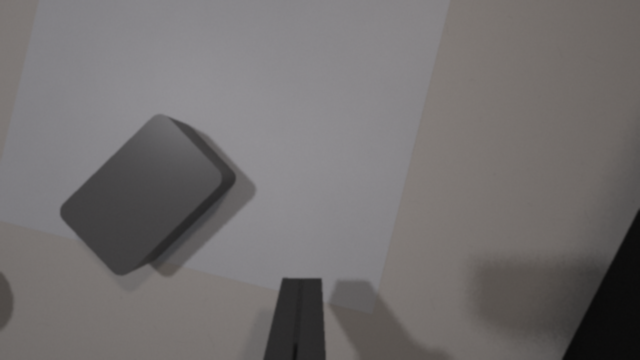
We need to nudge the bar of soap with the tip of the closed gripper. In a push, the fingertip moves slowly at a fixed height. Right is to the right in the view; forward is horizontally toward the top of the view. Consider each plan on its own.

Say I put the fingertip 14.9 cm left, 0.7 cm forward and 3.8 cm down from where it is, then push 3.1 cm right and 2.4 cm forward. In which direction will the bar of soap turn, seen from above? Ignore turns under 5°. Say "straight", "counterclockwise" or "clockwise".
straight

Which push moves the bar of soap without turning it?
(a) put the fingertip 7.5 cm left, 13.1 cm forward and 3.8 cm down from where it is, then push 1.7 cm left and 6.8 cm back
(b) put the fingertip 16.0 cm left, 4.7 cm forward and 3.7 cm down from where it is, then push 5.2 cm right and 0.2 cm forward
(a)

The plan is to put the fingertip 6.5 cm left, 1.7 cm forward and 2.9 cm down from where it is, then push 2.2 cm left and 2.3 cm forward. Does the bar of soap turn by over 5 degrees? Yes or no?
No

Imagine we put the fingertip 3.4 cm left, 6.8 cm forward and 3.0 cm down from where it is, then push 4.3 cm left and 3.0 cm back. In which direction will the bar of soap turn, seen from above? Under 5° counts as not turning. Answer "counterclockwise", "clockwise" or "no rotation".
clockwise

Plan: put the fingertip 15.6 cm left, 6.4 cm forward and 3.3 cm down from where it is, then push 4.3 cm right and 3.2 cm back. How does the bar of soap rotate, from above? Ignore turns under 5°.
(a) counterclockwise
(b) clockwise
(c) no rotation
a

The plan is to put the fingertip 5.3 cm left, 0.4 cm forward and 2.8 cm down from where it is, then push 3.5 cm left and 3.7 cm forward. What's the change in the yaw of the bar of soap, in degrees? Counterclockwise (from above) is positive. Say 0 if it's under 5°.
0

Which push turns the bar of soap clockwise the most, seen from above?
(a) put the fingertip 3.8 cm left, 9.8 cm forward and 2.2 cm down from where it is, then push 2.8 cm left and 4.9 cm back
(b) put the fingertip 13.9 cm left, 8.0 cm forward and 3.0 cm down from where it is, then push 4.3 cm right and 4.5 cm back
(a)
